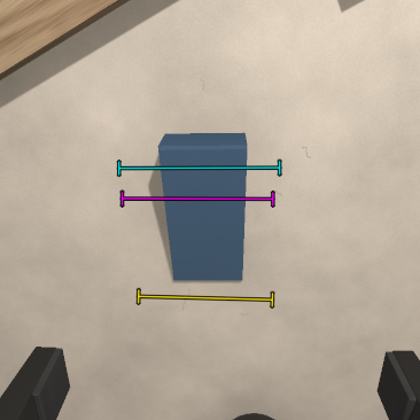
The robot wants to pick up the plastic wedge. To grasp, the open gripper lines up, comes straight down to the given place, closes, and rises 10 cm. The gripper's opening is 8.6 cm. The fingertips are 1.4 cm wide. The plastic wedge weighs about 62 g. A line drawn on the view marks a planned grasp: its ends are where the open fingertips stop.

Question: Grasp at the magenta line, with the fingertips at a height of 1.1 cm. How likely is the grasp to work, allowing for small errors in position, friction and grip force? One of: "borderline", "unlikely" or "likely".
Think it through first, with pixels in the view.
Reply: Open fingertips: (122, 198) and (272, 199)
Way in: clear.
The fingers overlap it by 1.1 cm from their tips.
Width at the pads: 4.4 cm
Once gripped, the pads press on it head-on.
Weight: about 62 g
Center of mass: (205, 197), 0.0 cm horizontally from the middle of where it's gripped
The pads can hold that.
Answer: likely
